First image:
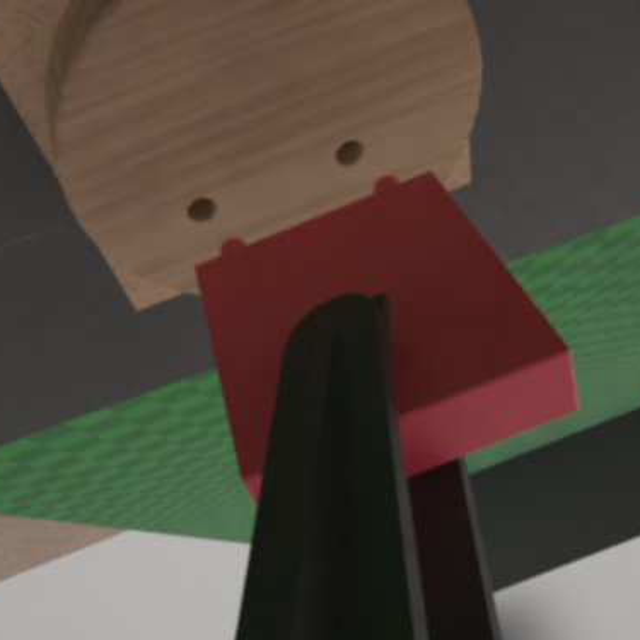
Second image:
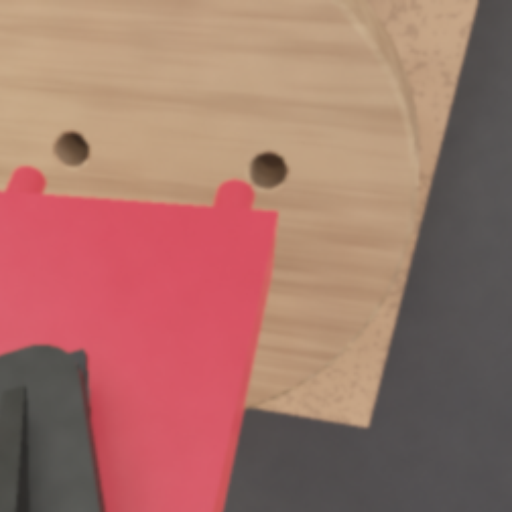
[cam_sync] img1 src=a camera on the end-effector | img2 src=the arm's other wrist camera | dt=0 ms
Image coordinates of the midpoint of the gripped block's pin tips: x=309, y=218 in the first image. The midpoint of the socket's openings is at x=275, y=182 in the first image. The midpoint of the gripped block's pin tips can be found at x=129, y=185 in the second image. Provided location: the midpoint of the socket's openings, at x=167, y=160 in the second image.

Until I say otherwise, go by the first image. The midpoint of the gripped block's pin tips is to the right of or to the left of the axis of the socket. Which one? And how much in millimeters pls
right, 3 mm
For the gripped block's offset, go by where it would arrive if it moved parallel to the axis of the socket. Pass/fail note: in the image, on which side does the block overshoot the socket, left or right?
Right
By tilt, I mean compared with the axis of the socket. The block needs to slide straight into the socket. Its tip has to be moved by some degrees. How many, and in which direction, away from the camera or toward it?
17 degrees, toward the camera.
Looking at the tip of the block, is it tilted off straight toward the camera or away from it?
Away
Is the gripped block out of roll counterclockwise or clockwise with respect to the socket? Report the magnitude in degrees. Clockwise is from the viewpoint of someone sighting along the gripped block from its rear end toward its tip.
counterclockwise, 2°
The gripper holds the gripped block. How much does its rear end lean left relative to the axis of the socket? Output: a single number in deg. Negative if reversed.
0
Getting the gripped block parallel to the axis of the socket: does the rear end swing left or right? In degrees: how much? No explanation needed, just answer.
0°
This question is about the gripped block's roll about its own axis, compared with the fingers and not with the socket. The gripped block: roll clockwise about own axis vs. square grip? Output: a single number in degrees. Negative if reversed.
16
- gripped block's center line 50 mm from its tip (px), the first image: x=371, y=352
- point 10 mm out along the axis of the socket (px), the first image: x=289, y=212
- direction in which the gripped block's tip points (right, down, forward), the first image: [-0.22, -0.61, 0.76]
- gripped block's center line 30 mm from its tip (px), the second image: x=86, y=310
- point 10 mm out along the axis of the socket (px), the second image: x=154, y=181
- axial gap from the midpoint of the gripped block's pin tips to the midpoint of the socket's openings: 14 mm
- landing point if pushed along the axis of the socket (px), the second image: x=148, y=157
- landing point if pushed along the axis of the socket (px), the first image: x=290, y=177
